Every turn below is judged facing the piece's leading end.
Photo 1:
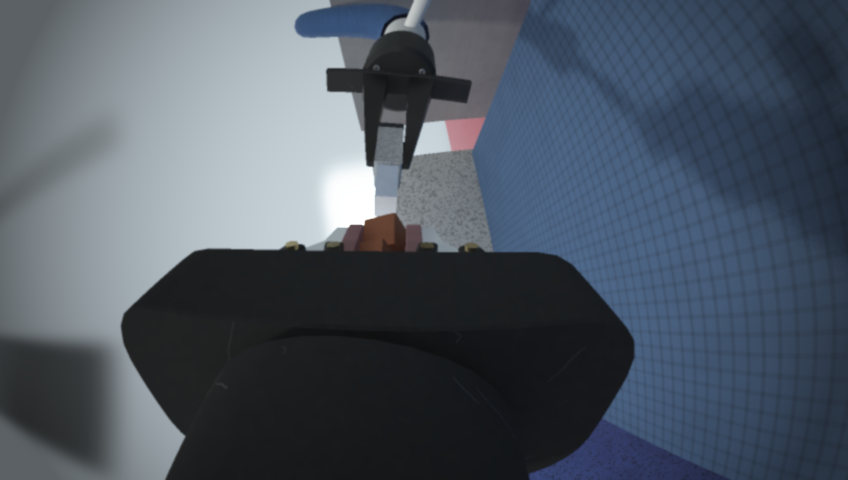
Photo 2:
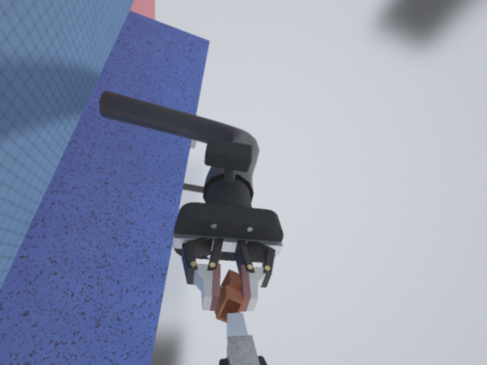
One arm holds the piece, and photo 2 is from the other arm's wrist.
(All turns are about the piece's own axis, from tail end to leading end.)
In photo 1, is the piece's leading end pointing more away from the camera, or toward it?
Away
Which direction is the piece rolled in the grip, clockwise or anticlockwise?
Clockwise
